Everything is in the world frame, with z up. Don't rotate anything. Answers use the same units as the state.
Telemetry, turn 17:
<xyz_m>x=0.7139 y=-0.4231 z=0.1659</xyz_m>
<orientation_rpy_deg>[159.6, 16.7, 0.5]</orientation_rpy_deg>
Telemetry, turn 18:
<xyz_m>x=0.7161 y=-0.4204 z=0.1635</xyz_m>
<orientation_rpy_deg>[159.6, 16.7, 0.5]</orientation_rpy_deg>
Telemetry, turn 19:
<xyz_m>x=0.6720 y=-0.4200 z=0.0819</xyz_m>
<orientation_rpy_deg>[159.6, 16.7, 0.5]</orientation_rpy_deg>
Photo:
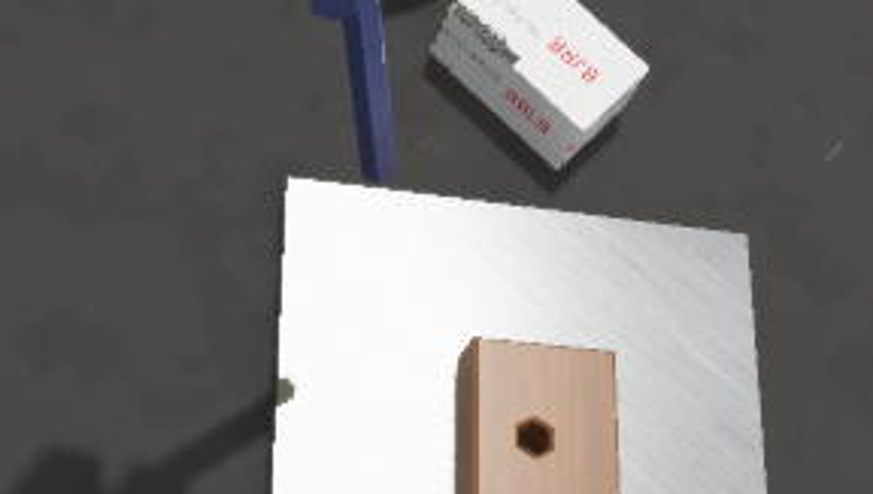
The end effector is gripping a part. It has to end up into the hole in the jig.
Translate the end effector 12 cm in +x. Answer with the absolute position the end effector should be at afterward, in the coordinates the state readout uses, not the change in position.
x=0.7920 y=-0.4200 z=0.0819
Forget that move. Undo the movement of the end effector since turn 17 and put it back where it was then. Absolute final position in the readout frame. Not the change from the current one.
x=0.7139 y=-0.4231 z=0.1659
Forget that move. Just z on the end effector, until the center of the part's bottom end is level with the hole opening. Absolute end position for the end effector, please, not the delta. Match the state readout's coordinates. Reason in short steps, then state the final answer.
Now at x=0.6720 y=-0.4200 z=0.0819
Move by x=0.0000 y=0.0000 z=-0.0265
x: 0.6720 + 0.0000 = 0.6720
y: -0.4200 + 0.0000 = -0.4200
z: 0.0819 - 0.0265 = 0.0554
Answer: x=0.6720 y=-0.4200 z=0.0554
